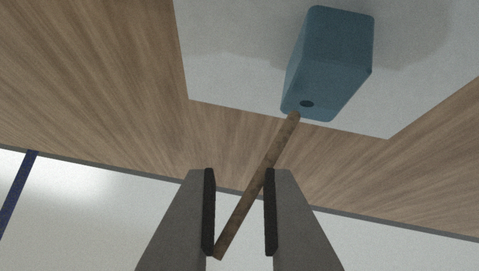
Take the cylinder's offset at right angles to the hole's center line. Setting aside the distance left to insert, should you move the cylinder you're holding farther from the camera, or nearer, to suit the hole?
Farther

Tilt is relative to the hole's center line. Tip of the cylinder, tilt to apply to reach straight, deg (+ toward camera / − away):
-8°

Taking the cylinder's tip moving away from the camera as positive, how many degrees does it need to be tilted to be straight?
8°

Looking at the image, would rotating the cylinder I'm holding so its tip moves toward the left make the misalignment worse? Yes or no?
No

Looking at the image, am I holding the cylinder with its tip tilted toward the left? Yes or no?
No

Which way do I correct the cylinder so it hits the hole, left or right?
right

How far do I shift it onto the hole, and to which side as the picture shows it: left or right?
3 mm to the right
